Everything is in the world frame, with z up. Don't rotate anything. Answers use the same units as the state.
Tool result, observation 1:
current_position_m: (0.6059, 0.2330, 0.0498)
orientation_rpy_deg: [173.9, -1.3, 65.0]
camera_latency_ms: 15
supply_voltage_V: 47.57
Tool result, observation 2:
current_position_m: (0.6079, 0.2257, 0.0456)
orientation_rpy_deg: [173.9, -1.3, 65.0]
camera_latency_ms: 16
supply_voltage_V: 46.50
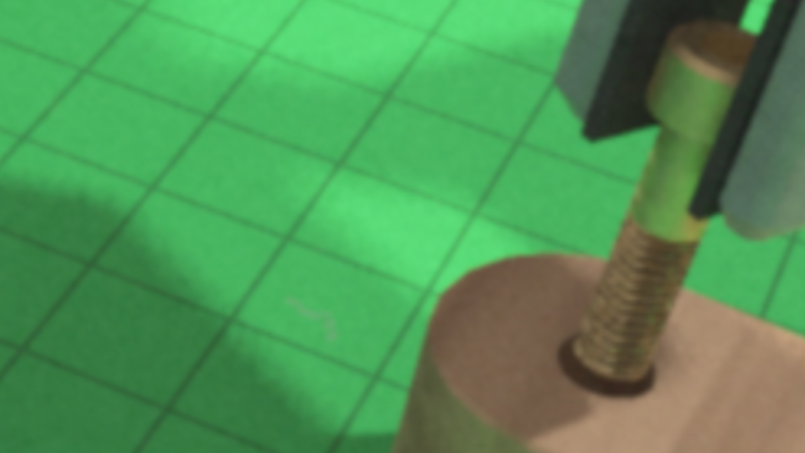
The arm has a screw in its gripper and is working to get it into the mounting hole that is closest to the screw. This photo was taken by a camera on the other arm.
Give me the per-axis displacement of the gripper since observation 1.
(0.0020, -0.0073, -0.0042)

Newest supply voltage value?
46.50 V

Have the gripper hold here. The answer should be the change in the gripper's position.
(0.0000, 0.0000, 0.0000)

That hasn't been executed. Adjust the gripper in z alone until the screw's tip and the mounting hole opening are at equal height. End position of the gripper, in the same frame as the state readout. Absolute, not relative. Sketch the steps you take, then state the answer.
Now at (0.6079, 0.2257, 0.0456)
Move by (0.0000, 0.0000, -0.0004)
x: 0.6079 + 0.0000 = 0.6079
y: 0.2257 + 0.0000 = 0.2257
z: 0.0456 - 0.0004 = 0.0452
Final answer: (0.6079, 0.2257, 0.0452)
